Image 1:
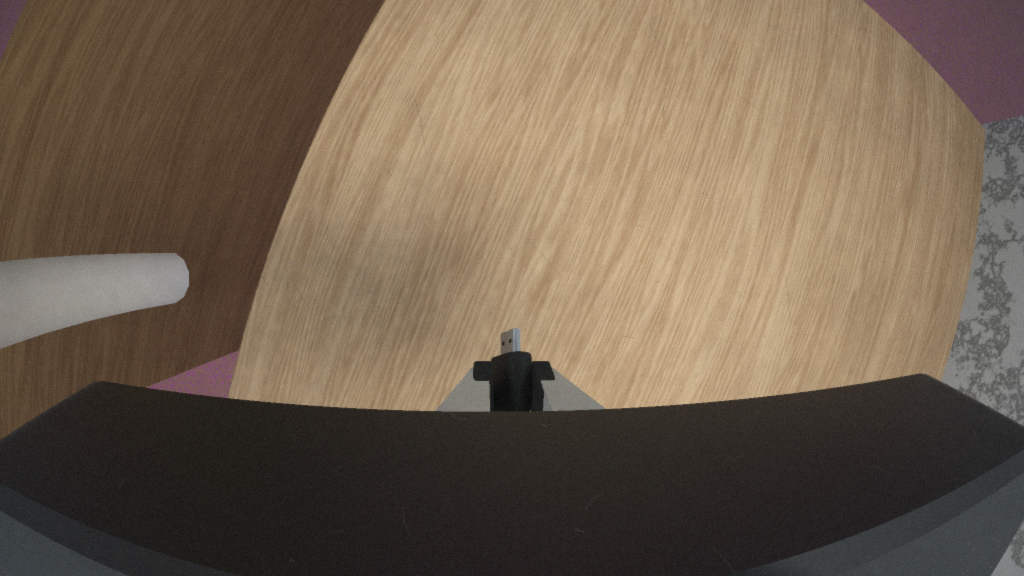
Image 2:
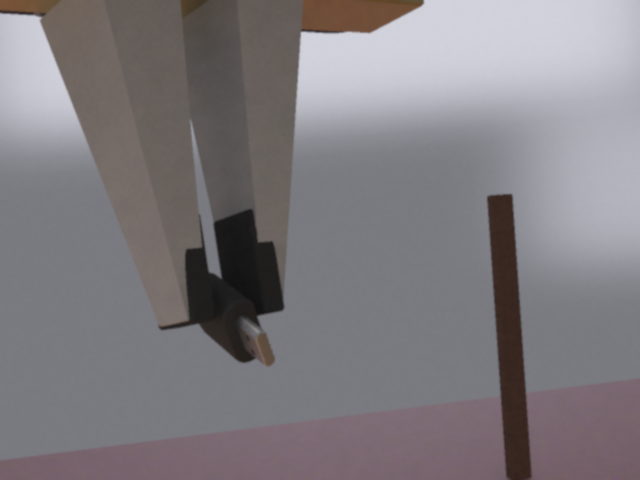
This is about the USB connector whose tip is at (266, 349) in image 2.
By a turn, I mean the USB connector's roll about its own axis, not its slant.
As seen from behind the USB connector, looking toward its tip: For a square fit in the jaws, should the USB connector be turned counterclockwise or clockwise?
counterclockwise
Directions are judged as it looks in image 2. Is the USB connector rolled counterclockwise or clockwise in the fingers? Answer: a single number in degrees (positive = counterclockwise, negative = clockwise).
+29
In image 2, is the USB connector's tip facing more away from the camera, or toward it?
toward
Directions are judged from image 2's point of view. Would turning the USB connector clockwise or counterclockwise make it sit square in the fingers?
clockwise
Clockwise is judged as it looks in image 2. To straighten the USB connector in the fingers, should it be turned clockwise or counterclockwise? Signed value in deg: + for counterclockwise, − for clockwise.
-29
